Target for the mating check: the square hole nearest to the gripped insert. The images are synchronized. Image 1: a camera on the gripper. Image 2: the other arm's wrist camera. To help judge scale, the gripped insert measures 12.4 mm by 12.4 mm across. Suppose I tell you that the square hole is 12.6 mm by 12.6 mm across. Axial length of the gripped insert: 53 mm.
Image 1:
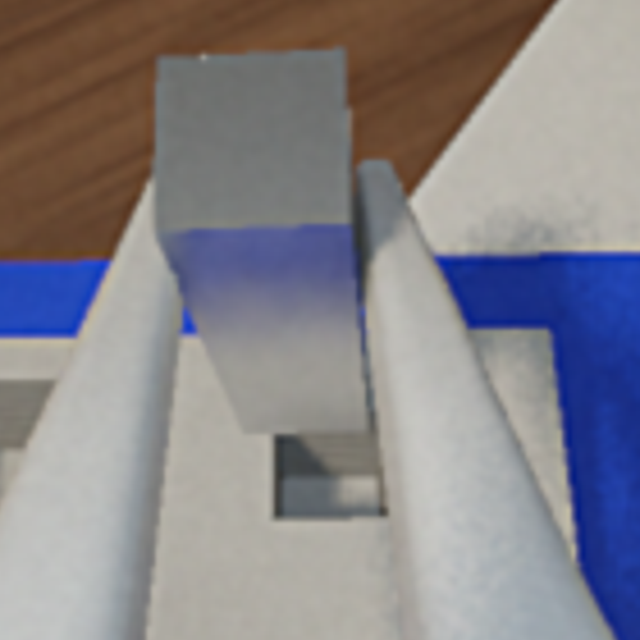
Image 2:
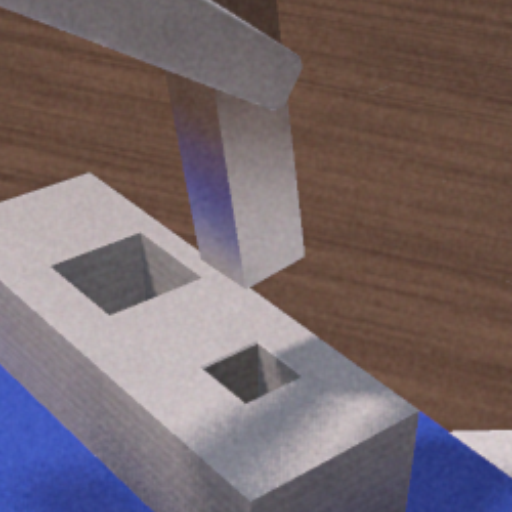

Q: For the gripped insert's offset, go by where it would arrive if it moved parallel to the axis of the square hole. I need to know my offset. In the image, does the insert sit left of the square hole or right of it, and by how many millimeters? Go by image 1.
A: Left of it, 2.4 mm

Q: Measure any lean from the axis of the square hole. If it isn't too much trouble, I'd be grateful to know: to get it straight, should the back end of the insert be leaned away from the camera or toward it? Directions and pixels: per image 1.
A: Away

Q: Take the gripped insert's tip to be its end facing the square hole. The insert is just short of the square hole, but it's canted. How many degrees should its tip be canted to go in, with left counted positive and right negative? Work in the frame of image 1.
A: +3°

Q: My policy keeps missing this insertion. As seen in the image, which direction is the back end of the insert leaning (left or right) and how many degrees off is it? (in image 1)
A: Left, 3 degrees

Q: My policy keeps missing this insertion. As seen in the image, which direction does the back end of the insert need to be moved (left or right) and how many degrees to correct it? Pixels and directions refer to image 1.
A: Right, 3 degrees

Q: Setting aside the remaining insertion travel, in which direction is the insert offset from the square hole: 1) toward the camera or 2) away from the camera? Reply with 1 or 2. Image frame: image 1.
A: 2
